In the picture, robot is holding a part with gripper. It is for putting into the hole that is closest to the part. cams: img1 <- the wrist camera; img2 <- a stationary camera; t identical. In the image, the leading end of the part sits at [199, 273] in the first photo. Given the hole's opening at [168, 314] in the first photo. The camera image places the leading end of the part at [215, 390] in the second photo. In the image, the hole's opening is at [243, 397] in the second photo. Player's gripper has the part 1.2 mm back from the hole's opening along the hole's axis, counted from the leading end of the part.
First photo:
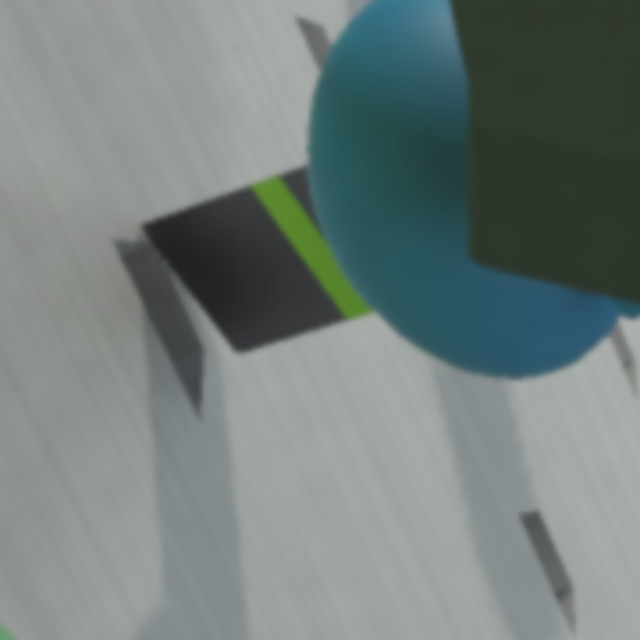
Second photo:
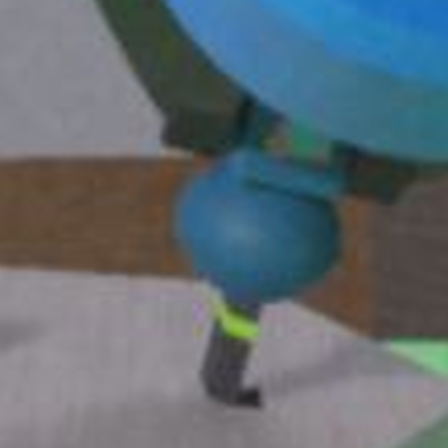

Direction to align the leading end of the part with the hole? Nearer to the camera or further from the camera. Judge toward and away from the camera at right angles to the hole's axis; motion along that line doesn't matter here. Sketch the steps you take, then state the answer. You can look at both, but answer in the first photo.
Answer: The first photo: leading end at [199, 273], hole at [168, 314]
The second photo: leading end at [215, 390], hole at [243, 397]
Let g be the gap along the axis, d the offset away from the first photo's camera, and s the offset downward in the first photo
s ≈ -1.7 mm
In the first photo it looks 2.4 mm out along the axis: 0.9 g + 0.43 d = 2.4
In the second photo it looks -3.5 mm across the axis (right is positive): -0.95 d + 0.3 s = -3.5
Solving: g = 1.2 mm, d = 3.1 mm
Answer: Nearer
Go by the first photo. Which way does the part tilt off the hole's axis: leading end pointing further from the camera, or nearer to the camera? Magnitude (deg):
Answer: 17° further
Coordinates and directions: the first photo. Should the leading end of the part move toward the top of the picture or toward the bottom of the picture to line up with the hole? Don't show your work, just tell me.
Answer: Down
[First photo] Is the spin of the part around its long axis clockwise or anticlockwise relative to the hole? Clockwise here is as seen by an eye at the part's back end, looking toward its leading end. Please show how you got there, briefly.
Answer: Across its leading end, its midline runs from [154, 213] to [243, 331]
Matched to the hole, that would run from [160, 207] to [237, 339]
So it's rolled about 9° anticlockwise
Answer: Anticlockwise
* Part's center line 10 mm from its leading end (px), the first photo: [324, 231]
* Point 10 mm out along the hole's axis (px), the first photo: [320, 264]
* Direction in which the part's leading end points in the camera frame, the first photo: [-0.84, 0.30, 0.45]
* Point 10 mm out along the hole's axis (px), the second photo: [242, 319]
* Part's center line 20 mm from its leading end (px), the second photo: [256, 242]
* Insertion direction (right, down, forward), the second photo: [0.01, 1.00, 0.08]
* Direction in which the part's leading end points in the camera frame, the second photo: [-0.26, 0.95, 0.16]
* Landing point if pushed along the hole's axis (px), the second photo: [215, 399]
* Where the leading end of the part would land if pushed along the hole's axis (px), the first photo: [181, 279]
